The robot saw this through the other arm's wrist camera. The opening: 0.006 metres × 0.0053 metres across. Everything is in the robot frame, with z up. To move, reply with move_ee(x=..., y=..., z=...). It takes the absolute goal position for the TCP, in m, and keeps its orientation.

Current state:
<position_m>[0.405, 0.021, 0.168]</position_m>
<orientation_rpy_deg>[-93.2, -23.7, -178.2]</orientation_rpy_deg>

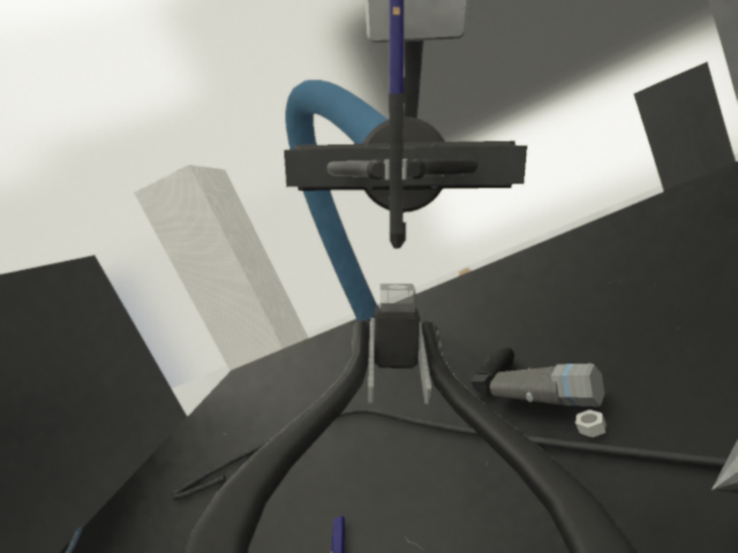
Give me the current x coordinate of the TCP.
0.405

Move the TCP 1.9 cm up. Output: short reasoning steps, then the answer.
Now at [0.405, 0.021, 0.168]
Move by [0.000, 0.000, 0.019]
x: 0.405 + 0.000 = 0.405
y: 0.021 + 0.000 = 0.021
z: 0.168 + 0.019 = 0.187
=> move_ee(x=0.405, y=0.021, z=0.187)
